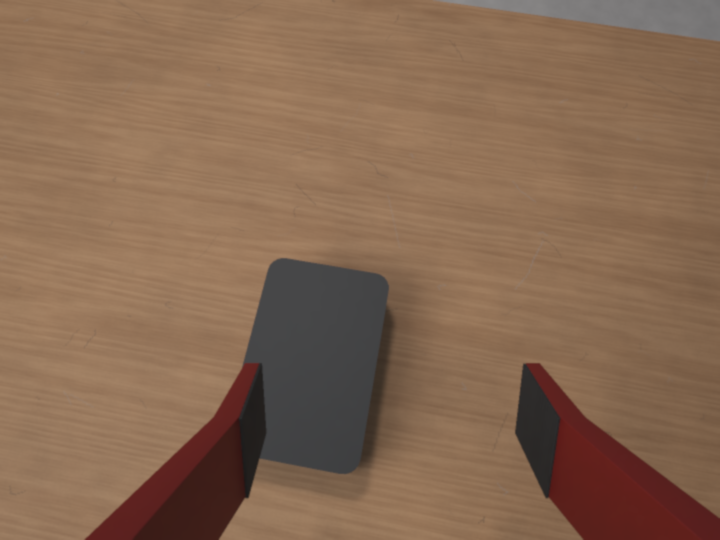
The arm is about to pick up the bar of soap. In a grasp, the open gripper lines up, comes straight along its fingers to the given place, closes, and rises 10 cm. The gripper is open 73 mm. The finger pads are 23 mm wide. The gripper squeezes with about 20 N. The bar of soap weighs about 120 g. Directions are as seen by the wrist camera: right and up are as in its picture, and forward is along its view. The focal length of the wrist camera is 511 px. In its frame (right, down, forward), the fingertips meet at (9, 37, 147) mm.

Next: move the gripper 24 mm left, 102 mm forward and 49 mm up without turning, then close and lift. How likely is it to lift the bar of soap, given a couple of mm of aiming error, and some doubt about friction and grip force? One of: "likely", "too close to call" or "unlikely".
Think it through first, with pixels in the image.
Open fingertips: (253, 245) and (403, 245)
Their height above the table: 31 mm
Way in: clear.
The fingers overlap it by 4 mm from their tips.
They only catch its edge, so the first finger pushes it aside.
Answer: unlikely
